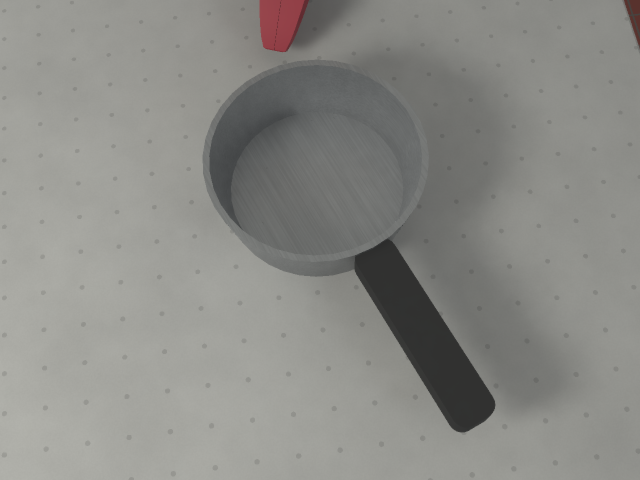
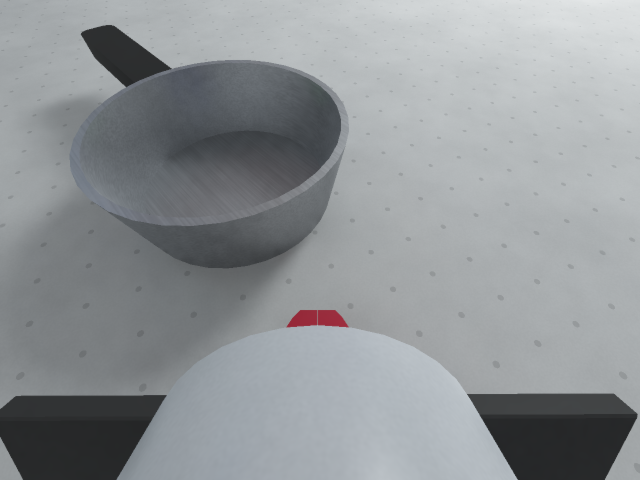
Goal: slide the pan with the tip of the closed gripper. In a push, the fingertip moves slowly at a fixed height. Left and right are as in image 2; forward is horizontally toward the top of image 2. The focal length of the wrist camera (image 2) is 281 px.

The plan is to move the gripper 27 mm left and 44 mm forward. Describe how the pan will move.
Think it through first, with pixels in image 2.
The push goes from [317, 316] to [261, 224].
In image 2, it goes mostly up.
The center of mass is at [223, 159]. Projected to the push's height, it's at [226, 167].
The push's line passes through the center of mass.
Pushing up, through the center of mass, slides it with almost no turn.
Answer: It slides along with almost no turn.

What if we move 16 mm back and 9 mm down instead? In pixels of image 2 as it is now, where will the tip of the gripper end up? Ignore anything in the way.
[317, 365]

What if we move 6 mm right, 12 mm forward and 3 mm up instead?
[332, 284]

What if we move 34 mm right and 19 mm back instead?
[416, 371]

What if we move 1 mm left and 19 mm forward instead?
[314, 273]

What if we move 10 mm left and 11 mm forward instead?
[294, 289]
